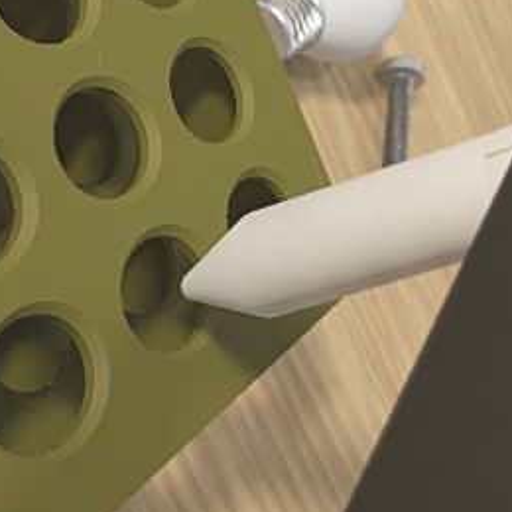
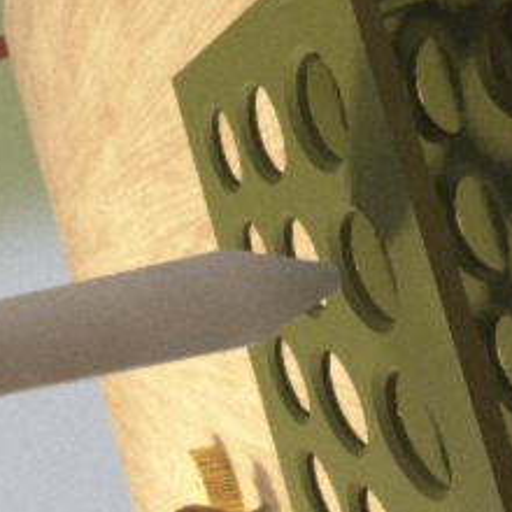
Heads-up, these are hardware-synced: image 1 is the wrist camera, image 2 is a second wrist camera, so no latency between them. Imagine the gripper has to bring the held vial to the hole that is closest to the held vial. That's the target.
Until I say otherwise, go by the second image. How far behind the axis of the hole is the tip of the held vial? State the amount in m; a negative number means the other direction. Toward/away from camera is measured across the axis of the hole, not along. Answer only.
-0.0001

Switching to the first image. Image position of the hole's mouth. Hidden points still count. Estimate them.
(173, 290)

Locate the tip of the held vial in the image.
(191, 286)

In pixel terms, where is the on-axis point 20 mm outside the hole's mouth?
(307, 249)

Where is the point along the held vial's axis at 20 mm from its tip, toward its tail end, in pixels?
(326, 244)

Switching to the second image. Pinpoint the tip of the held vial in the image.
(336, 275)

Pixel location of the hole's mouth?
(360, 268)

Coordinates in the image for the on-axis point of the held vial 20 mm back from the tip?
(164, 312)

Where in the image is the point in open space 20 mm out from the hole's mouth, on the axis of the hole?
(187, 306)

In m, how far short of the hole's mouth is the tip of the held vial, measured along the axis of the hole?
0.0028 m

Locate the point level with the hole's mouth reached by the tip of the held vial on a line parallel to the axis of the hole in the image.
(361, 270)

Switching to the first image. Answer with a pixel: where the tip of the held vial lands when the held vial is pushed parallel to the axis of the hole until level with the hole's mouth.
(173, 292)
